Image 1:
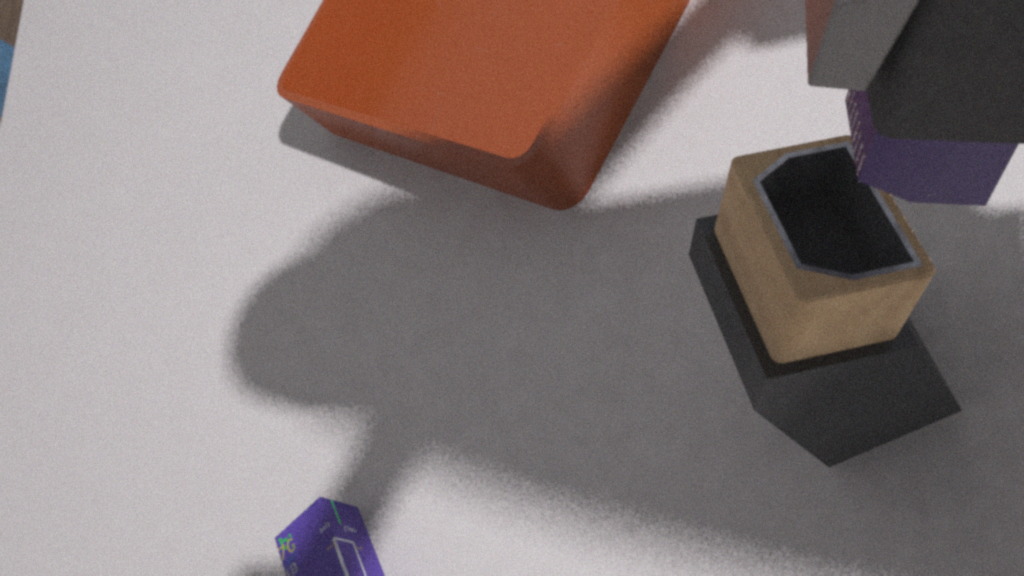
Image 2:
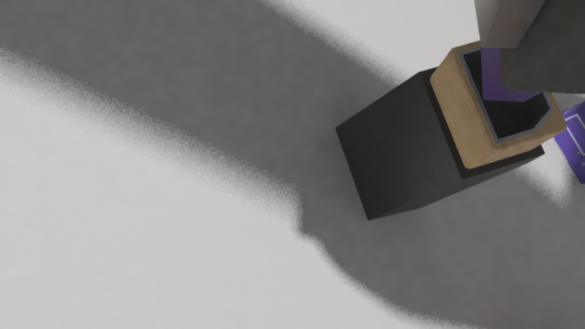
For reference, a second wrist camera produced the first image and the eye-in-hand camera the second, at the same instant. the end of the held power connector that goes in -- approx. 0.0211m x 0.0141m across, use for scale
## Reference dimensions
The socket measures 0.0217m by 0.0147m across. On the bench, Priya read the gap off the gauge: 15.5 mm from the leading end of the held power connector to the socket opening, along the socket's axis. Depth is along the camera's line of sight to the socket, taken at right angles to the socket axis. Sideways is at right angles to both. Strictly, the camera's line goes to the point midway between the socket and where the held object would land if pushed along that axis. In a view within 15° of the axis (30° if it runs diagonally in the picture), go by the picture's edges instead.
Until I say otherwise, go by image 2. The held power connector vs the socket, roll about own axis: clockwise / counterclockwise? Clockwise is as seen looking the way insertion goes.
clockwise
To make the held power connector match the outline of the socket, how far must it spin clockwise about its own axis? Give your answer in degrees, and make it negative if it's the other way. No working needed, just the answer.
-19.1
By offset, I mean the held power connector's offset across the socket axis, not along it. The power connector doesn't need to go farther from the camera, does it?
Yes, it does.
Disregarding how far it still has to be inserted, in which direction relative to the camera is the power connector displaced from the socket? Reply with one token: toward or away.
toward
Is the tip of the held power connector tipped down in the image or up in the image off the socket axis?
up
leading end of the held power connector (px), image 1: (908, 142)
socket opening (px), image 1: (829, 211)
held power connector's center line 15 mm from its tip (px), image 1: (948, 43)
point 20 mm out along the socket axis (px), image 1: (871, 107)
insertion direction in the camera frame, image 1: [0.03, 0.56, 0.83]
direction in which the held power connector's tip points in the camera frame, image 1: [0.05, 0.61, 0.79]
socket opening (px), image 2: (508, 87)
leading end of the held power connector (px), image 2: (513, 53)
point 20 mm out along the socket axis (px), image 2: (552, 49)
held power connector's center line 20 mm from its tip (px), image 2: (568, 7)
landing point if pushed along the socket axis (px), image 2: (484, 82)
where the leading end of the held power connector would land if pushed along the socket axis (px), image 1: (872, 220)
